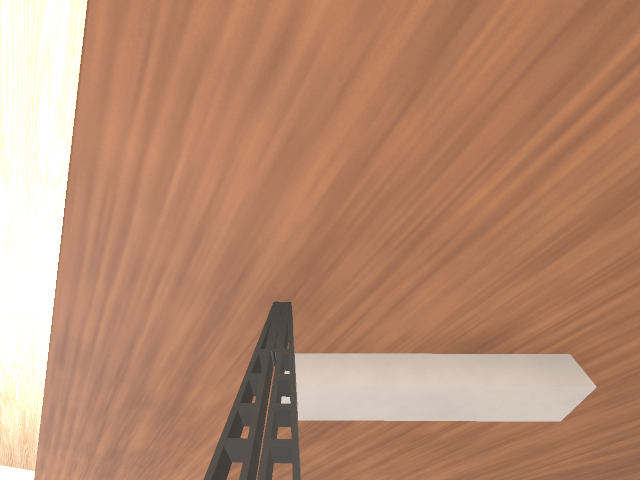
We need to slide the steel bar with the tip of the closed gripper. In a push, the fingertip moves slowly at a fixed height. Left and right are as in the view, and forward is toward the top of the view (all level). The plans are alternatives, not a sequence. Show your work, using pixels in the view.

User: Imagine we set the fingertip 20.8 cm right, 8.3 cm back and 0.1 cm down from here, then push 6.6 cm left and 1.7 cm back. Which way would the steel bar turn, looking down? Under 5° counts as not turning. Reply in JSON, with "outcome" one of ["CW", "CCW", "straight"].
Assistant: Center of mass: (420, 388)
Path: (590, 392) to (486, 403)
Looking along the push, its line passes 4.2 cm left of the center of mass.
Pushing on the left turns it clockwise.
Answer: {"outcome": "CW"}

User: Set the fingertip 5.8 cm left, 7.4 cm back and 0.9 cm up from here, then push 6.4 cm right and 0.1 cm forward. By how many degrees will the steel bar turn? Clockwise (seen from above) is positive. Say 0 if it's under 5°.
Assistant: Center of mass: (420, 388)
Path: (202, 395) to (299, 395)
Looking along the push, its line passes 0.1 cm right of the center of mass.
That leaves almost no lever to turn it.
Answer: 0
